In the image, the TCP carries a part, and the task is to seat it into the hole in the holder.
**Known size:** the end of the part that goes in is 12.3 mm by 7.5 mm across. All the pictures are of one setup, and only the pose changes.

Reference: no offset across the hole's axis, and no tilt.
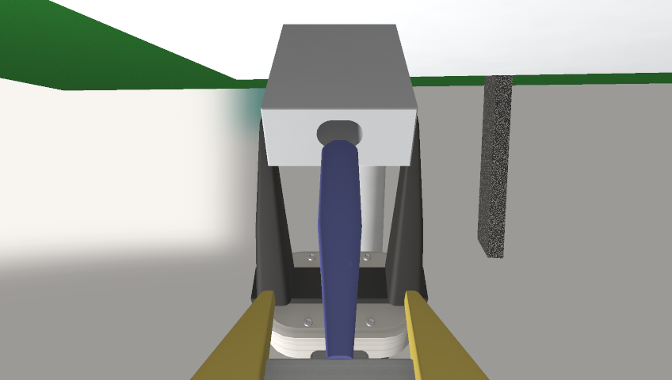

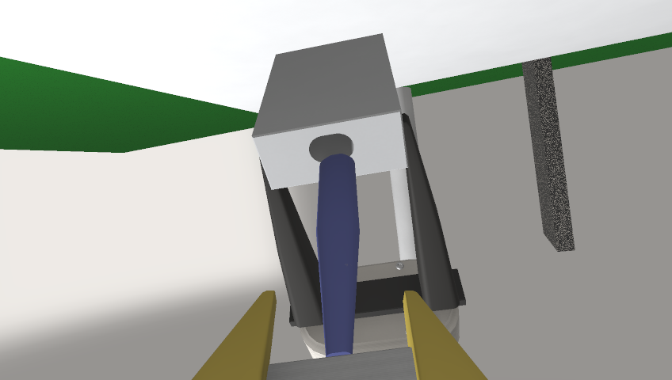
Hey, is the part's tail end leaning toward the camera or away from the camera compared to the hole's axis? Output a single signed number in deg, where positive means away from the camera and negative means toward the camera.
-3
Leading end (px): [337, 159]
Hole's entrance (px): [331, 148]
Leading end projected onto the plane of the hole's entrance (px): [337, 148]
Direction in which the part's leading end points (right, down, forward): [-0.01, -0.58, 0.81]

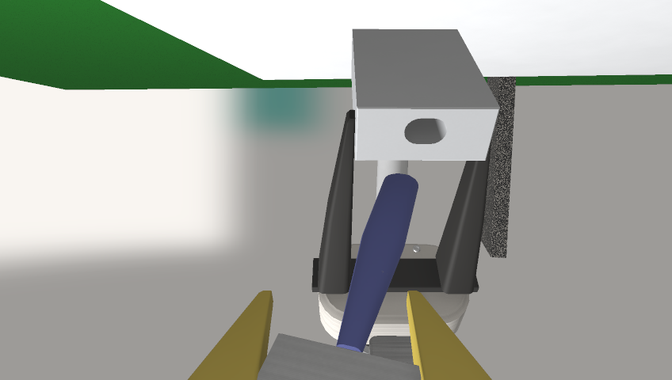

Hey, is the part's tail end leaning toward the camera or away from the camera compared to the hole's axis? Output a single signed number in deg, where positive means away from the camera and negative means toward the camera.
-15

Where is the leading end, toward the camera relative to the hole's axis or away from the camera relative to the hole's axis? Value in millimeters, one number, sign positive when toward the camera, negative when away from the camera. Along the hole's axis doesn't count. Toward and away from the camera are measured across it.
-1.4
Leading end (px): [402, 179]
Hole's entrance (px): [425, 131]
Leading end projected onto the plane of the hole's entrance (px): [395, 141]
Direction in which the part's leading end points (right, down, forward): [0.26, -0.47, 0.84]

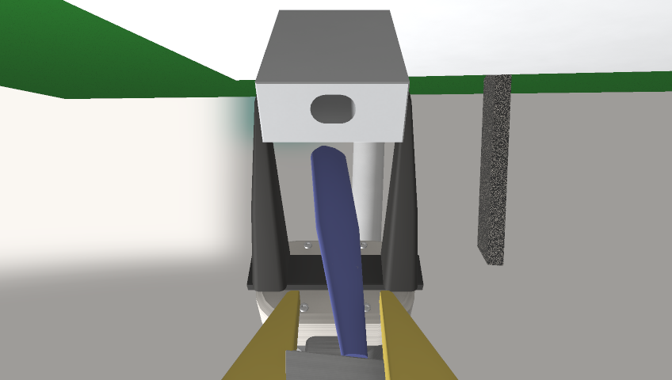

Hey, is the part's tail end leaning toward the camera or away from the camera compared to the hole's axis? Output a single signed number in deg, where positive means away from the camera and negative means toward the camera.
-1

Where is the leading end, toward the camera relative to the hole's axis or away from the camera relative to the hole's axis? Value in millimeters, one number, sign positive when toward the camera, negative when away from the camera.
-8.3
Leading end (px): [327, 151]
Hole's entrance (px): [333, 109]
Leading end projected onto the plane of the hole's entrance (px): [328, 129]
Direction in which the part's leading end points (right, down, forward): [-0.09, -0.62, 0.78]

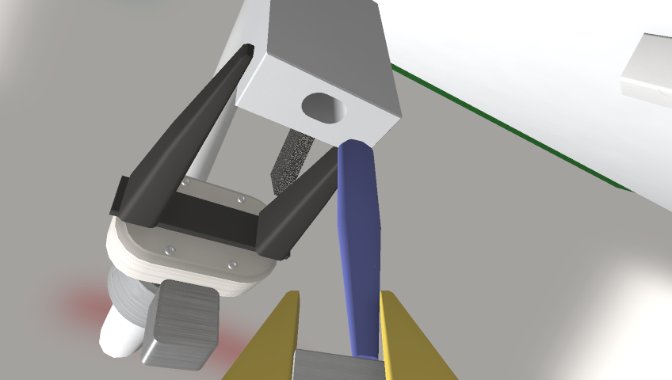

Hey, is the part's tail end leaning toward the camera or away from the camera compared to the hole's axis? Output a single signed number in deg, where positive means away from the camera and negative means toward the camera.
-11

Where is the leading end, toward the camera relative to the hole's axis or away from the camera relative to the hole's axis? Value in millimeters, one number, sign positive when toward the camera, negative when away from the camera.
-7.0
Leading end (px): [355, 145]
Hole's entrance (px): [324, 108]
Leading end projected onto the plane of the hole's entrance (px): [352, 121]
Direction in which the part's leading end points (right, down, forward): [0.00, -0.65, 0.76]
